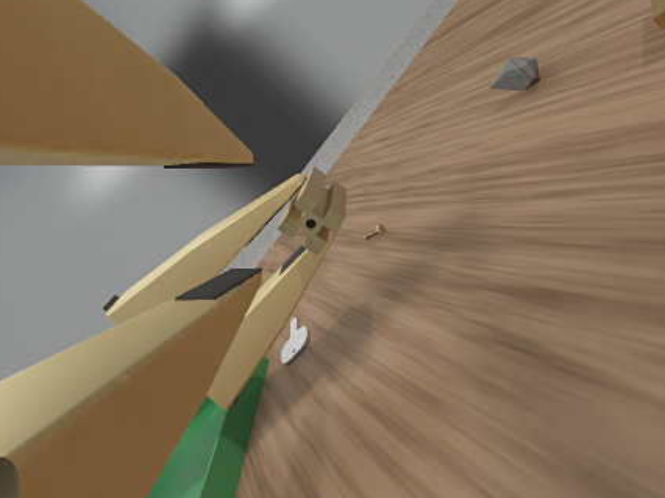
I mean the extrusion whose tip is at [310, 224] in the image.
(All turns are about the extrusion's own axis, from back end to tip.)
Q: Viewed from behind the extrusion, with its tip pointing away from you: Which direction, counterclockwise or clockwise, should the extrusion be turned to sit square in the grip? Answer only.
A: Counterclockwise

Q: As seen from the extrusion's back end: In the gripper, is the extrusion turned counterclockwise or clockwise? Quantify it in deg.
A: Clockwise, 7 degrees
